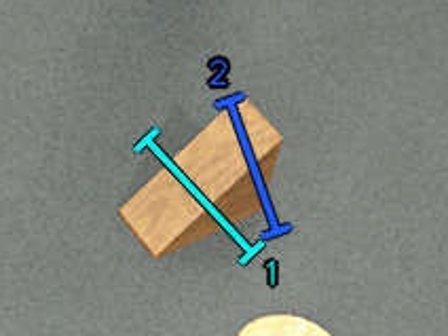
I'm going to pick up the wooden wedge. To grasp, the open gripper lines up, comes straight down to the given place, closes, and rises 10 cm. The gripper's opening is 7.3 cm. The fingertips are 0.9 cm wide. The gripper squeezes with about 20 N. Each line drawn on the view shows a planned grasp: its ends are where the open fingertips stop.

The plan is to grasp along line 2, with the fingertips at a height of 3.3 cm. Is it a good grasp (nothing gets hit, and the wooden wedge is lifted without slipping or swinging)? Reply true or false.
true
